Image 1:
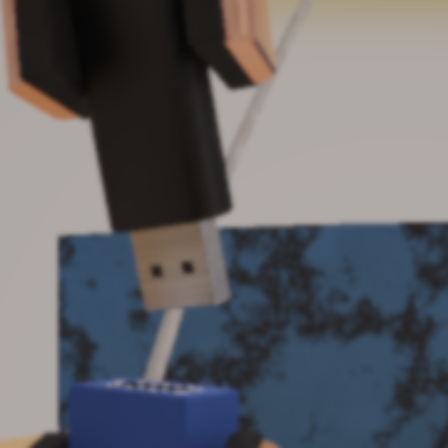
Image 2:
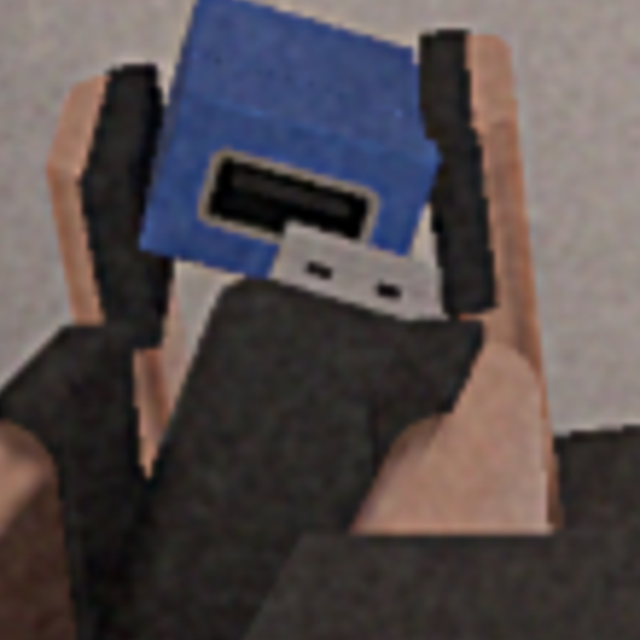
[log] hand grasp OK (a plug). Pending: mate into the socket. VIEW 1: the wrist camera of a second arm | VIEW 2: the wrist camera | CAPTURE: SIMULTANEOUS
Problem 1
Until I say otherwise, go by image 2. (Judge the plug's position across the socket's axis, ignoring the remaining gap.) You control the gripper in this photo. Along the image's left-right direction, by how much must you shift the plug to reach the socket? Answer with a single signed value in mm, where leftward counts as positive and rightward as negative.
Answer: +5.1 mm

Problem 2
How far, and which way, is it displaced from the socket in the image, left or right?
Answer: 5.1 mm right

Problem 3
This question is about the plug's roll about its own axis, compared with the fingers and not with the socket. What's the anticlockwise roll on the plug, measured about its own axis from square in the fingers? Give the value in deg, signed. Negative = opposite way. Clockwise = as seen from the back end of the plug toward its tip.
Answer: -20

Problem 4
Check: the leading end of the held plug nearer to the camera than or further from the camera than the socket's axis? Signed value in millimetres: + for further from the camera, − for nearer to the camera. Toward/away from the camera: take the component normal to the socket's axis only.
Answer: 1.5

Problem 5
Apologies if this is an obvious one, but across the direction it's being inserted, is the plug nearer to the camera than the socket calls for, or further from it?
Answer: further

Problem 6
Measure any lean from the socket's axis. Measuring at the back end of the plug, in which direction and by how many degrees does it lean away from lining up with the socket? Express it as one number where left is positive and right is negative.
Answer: +11°

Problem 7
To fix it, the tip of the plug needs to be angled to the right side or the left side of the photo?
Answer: It needs to be angled to the left side.

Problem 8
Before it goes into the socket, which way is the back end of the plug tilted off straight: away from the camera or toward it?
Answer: The back end is tilted 11° away from the camera.

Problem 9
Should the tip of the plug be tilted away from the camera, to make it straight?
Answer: Yes

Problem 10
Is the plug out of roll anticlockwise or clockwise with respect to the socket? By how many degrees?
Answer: Anticlockwise, 2 degrees
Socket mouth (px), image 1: (153, 386)
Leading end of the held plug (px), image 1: (188, 304)
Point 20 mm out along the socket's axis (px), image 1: (159, 249)
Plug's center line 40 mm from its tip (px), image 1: (136, 27)
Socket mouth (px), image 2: (288, 206)
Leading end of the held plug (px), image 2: (358, 268)
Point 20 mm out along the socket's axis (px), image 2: (290, 285)
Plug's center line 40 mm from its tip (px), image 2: (264, 584)
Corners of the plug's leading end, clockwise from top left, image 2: (288, 220), (441, 266), (426, 315), (275, 270)
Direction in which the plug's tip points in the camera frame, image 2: [-0.04, -0.50, 0.87]
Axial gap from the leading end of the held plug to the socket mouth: 12.2 mm
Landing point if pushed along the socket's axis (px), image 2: (353, 220)
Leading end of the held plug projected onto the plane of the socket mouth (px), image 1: (184, 389)

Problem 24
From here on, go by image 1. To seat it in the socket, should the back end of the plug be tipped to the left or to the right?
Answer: right
